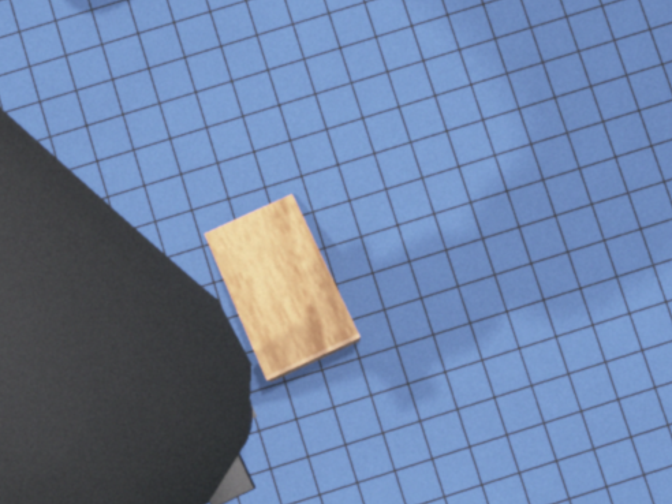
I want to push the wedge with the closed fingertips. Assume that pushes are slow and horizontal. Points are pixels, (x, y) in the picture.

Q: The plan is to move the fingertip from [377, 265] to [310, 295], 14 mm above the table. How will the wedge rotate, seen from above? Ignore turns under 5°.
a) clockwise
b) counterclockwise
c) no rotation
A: c
